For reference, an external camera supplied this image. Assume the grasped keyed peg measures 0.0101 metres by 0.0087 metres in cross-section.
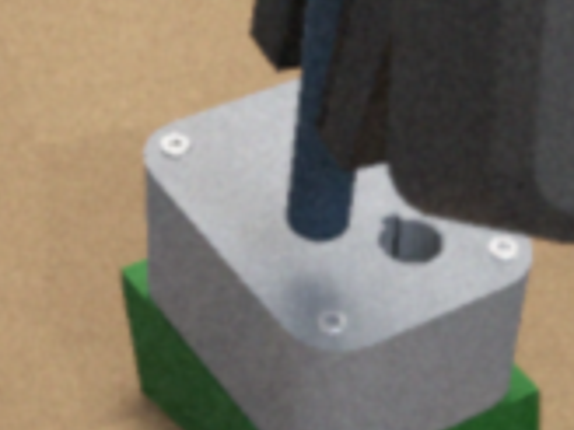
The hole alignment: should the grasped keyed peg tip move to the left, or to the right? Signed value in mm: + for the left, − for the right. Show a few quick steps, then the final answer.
Tip at (317, 218), hole at (411, 240)
Gap along the axis ≈ 10.4 mm
Pushed straight in, it lands at (314, 273)
Its miss has a component of 93.7 px to the left
Scale that way ≈ 7.18 px/mm
Offset = 93.7 / 7.18 = 13.1 mm
=> -13.1
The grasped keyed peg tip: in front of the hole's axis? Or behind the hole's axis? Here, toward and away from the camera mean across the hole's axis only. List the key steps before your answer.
Tip at (317, 218), hole at (411, 240)
Gap along the axis ≈ 10.4 mm
Pushed straight in, it lands at (314, 273)
Its miss has a component of 42.4 px toward the viewer
Scale that way ≈ 4.95 px/mm
Offset = 42.4 / 4.95 = 8.6 mm
=> in front
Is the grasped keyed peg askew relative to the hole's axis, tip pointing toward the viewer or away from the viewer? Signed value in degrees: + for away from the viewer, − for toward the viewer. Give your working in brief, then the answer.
Tip at (317, 218)
10 mm back along its center line: (324, 166)
If it were straight, that would be at (321, 162)
The difference has a component of 3.2 px toward the viewer
At about 5.08 px/mm, that's 3.2 / 5.08 = 0.6 mm
Its rear end leans asin(0.6 / 10) = 3° that way, so its tip points away from the viewer
=> 3
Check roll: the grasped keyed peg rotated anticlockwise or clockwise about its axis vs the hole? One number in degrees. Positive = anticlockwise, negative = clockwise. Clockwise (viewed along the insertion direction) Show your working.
Across its tip, its midline runs from (288, 227) to (346, 210)
Matched to the hole, that would run from (290, 229) to (344, 208)
So it's rolled about 6° clockwise
=> -6
